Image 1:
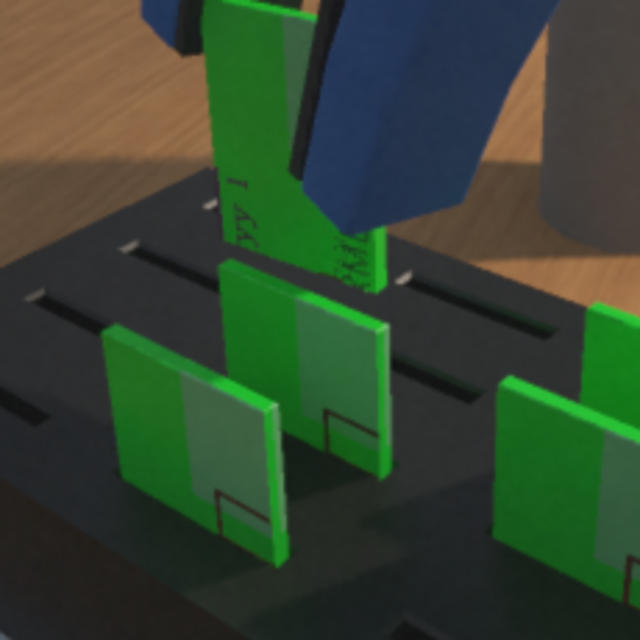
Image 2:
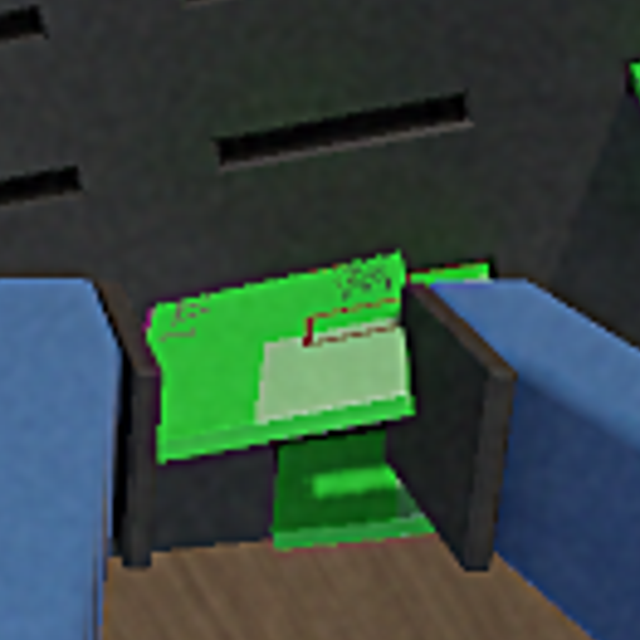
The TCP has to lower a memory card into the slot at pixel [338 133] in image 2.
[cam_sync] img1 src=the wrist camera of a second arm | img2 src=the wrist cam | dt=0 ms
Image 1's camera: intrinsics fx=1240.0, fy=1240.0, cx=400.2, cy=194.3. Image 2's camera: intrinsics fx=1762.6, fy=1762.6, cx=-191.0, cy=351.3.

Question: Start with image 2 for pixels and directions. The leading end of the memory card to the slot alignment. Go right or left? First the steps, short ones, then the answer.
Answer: Leading end at (273, 290), slot at (338, 133)
Gap along the axis ≈ 16.8 mm
Pushed straight in, it lands at (281, 232)
Its miss has a component of 48.3 px left
Scale that way ≈ 10.06 px/mm
Offset = 48.3 / 10.06 = 4.8 mm
Answer: right
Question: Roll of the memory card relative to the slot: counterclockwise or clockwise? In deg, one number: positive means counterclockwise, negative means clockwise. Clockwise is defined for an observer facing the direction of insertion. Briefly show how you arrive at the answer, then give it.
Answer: Across its leading end, its midline runs from (152, 316) to (402, 262)
Matched to the slot, that would run from (150, 309) to (403, 269)
So it's rolled about 4° counterclockwise
Answer: 4
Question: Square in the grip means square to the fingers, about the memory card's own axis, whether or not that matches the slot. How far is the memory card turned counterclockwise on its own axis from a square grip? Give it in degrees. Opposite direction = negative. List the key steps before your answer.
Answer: Across its leading end, its midline runs from (152, 316) to (402, 262)
Square in the fingers, that would run from (148, 278) to (404, 302)
So it's rolled about 20° counterclockwise
Answer: 20
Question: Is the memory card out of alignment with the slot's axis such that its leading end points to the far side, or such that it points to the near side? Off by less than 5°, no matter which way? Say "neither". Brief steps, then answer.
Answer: Leading end at (273, 290)
30 mm back along its center line: (257, 423)
If it were straight, that would be at (257, 423)
The difference has a component of 0.0 px to the far side
At about 11.09 px/mm, that's 0.0 / 11.09 = 0.0 mm
Its tail end leans asin(0.0 / 30) = 0° that way
Answer: neither
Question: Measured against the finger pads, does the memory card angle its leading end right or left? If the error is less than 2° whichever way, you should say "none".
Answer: right
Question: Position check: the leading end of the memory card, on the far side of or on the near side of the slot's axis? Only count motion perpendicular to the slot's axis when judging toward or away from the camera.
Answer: far side
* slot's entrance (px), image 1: (397, 362)
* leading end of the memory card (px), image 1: (300, 262)
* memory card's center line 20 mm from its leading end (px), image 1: (292, 111)
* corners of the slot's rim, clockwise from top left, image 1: (320, 335), (332, 327), (480, 391), (468, 401)
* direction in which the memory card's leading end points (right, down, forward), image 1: [0.01, 0.89, 0.45]
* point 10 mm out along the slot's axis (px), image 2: (337, 162)
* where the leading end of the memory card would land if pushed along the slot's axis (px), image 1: (306, 376)
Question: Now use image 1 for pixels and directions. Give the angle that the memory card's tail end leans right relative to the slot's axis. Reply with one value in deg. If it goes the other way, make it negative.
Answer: 0
